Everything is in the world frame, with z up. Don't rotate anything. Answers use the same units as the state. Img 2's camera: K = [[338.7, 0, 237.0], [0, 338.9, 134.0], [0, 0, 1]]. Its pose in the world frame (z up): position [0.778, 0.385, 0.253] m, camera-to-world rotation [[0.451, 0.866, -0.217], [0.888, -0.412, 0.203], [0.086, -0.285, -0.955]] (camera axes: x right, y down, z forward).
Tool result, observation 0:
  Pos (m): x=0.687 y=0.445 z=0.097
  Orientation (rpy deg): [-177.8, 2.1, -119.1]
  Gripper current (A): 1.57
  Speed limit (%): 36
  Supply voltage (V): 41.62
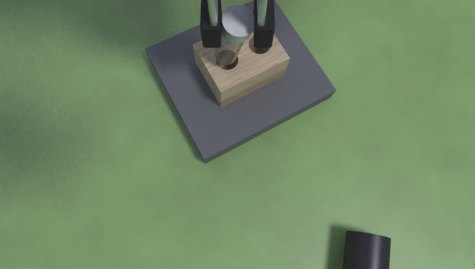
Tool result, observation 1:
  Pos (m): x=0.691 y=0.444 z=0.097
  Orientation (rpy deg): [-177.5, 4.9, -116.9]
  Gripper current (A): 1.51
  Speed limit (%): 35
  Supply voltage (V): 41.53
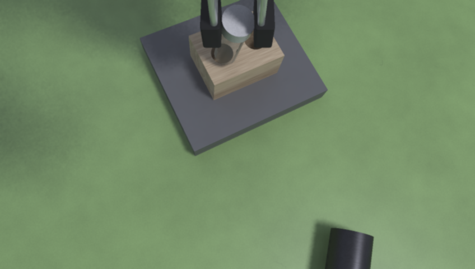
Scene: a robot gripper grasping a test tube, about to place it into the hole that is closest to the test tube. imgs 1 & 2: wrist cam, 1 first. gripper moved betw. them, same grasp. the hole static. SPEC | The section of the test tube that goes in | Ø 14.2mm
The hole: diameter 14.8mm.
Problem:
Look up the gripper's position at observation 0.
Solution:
x=0.687 y=0.445 z=0.097
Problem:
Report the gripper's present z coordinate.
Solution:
0.097
